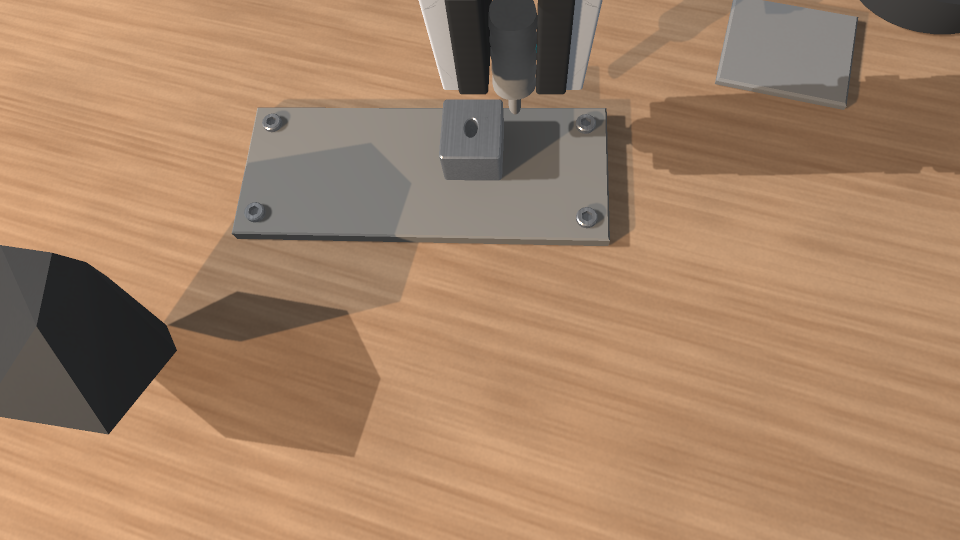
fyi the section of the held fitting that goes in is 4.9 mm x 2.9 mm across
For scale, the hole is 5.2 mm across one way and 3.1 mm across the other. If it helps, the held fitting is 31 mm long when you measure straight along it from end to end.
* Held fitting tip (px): [514, 106]
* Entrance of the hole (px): [471, 127]
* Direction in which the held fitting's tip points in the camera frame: [0.07, 0.35, 0.93]
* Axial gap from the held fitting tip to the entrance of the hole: 0.2 mm
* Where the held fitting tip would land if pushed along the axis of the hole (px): [514, 106]
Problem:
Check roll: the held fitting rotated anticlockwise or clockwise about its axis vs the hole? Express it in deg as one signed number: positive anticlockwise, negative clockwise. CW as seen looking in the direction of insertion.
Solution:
+8
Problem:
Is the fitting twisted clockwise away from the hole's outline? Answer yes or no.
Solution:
No
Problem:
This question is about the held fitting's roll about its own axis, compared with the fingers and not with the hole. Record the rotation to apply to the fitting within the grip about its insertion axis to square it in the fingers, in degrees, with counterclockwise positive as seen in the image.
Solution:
-8°
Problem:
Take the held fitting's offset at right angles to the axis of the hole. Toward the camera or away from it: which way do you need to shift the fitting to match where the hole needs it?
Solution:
Toward
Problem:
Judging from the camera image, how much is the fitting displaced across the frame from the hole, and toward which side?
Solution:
10.8 mm toward the right
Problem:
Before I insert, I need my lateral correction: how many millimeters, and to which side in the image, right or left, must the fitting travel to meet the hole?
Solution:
10.8 mm, left
